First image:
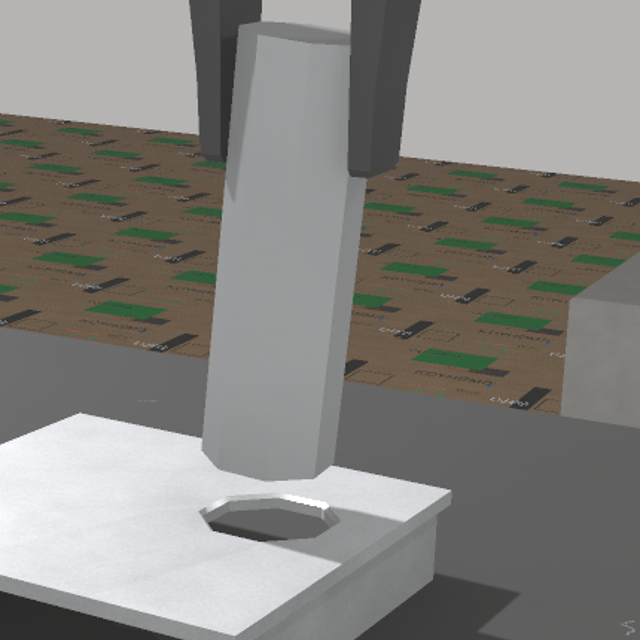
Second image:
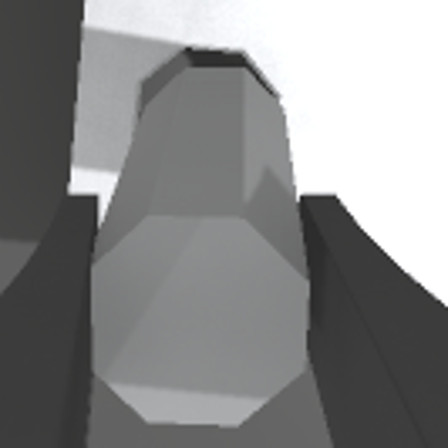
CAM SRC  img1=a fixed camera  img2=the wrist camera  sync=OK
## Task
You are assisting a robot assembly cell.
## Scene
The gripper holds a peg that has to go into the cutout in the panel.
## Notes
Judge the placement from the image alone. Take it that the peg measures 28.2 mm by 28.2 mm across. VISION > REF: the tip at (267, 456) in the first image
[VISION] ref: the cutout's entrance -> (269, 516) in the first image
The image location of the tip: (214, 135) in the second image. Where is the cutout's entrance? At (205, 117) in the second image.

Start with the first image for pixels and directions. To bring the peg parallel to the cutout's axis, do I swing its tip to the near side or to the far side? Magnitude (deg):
2.9° to the near side
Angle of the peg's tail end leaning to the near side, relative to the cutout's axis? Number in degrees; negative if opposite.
2.9
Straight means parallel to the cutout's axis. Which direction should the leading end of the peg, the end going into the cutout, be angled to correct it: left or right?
right
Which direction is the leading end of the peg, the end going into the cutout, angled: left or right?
left
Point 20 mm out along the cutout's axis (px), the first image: (272, 434)
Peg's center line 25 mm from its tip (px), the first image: (278, 353)
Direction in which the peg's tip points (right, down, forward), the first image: [-0.11, 0.94, 0.33]
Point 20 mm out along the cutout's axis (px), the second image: (210, 142)
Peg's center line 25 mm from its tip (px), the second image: (210, 169)
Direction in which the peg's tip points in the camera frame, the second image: [0.08, -0.33, 0.94]
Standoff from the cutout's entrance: 14 mm
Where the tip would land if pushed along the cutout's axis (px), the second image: (210, 118)
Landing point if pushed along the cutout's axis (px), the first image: (265, 515)
